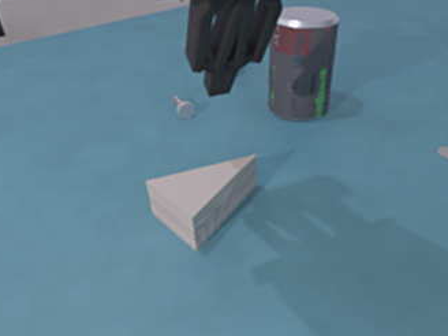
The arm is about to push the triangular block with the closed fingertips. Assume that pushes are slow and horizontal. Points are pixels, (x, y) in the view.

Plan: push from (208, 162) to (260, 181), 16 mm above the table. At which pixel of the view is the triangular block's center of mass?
(202, 198)

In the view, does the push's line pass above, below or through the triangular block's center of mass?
Above it

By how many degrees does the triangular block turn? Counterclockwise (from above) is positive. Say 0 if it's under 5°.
-40
